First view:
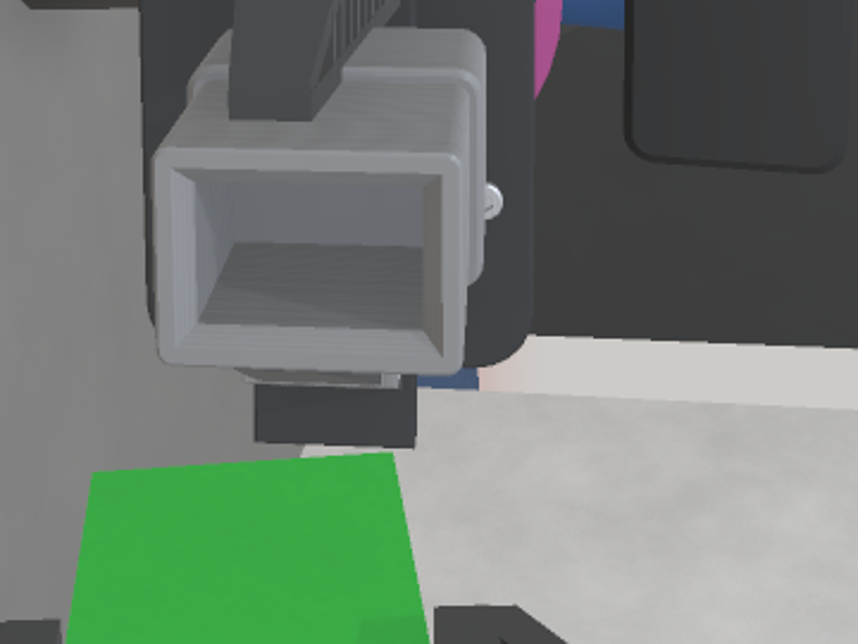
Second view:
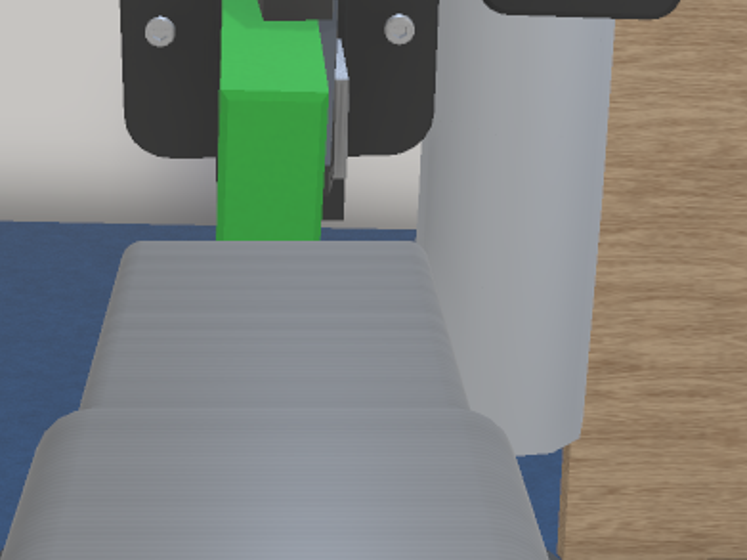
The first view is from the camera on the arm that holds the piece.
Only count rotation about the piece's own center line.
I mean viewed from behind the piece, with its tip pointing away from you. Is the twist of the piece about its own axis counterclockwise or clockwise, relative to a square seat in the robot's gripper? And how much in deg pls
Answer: Counterclockwise, 2°
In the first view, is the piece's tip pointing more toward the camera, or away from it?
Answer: Away
